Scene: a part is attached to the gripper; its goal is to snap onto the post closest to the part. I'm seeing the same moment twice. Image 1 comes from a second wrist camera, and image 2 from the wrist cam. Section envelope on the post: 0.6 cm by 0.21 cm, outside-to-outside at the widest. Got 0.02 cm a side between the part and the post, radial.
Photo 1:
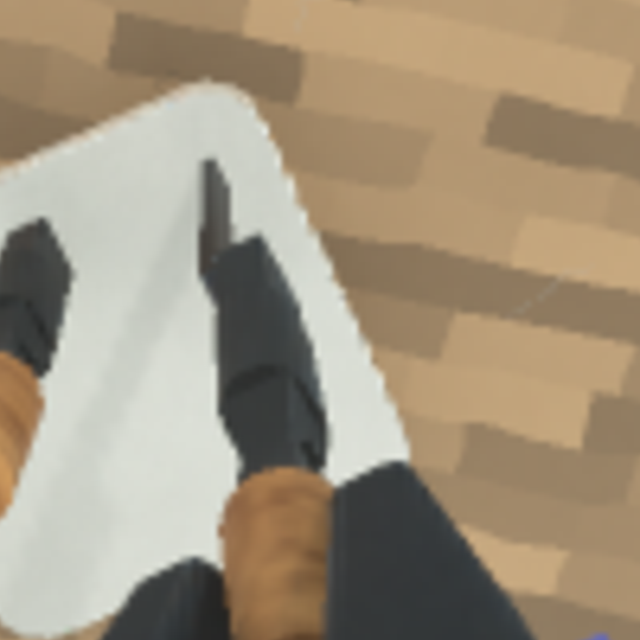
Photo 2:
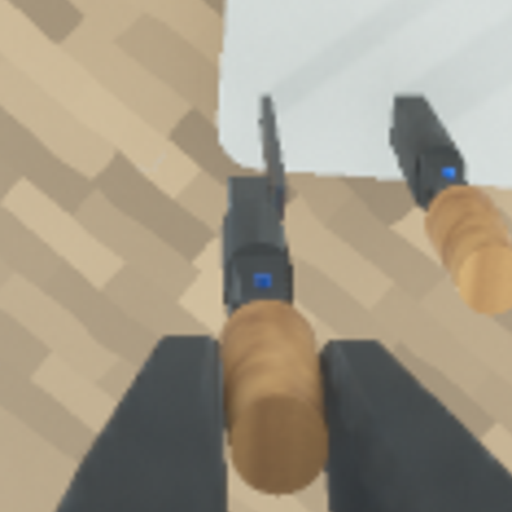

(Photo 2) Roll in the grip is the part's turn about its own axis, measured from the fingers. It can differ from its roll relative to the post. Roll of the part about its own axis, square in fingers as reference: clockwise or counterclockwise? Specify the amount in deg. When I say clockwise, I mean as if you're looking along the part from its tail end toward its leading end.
0 degrees
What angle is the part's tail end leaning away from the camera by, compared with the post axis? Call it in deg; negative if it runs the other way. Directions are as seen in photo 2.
-3
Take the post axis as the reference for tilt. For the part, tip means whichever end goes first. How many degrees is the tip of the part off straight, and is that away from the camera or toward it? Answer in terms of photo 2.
3°, away from the camera
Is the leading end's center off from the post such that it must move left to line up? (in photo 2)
no
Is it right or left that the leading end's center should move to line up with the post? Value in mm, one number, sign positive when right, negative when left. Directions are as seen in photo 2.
+5.2
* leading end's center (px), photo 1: (255, 279)
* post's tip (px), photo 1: (217, 295)
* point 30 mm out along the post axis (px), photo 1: (218, 375)
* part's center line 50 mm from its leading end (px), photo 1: (278, 450)
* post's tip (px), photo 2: (279, 203)
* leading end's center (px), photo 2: (247, 207)
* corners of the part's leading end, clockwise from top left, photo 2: (228, 175), (268, 176), (267, 238), (226, 238)
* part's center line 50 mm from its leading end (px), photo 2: (260, 304)
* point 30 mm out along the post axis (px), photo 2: (288, 266)
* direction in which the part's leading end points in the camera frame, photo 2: [0.00, -0.21, 0.98]
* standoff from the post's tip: 2.0 mm
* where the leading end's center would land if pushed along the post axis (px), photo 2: (247, 203)
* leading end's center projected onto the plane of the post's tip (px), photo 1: (255, 275)
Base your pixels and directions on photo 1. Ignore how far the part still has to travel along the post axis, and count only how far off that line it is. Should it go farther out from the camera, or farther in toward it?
Farther out from the camera, 2.3 mm.
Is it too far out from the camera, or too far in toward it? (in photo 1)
Too far in toward the camera, 2.3 mm.
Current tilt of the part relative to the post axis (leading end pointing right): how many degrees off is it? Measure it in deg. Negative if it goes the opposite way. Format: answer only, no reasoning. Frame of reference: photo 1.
-1
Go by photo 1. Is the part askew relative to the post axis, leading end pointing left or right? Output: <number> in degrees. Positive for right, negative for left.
-1
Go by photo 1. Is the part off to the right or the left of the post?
It's off to the right.
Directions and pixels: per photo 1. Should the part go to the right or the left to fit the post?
It should go to the left.
